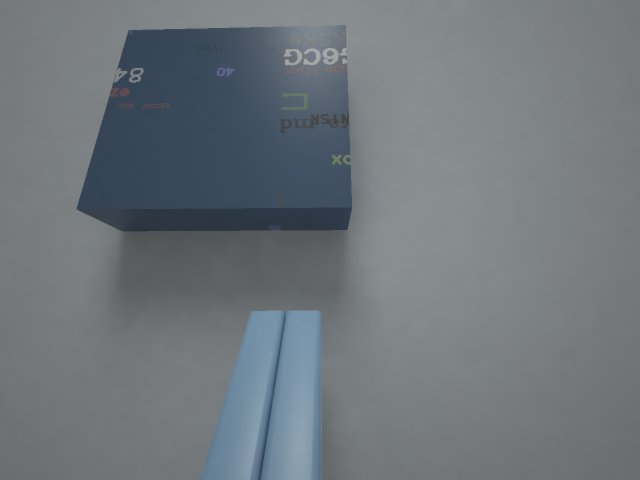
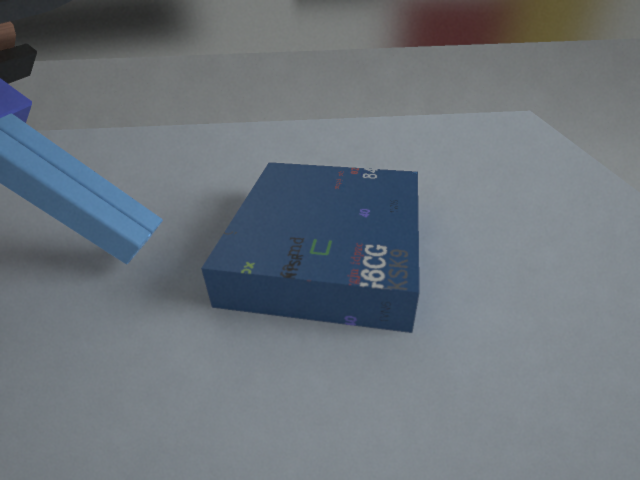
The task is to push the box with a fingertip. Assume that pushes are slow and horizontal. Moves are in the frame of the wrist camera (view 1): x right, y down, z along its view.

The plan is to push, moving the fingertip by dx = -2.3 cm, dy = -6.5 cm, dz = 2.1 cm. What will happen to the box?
It slides along with almost no turn.
